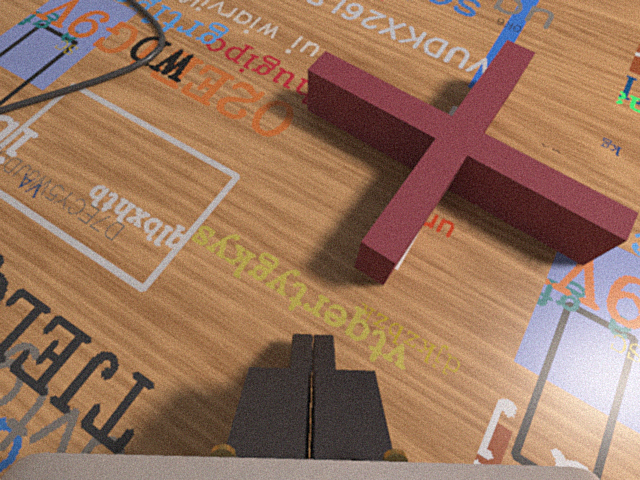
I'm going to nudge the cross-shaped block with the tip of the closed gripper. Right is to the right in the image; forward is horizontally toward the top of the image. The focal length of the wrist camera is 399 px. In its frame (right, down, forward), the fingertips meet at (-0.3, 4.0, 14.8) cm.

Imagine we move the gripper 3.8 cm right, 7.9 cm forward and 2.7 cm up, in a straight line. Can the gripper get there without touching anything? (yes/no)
no
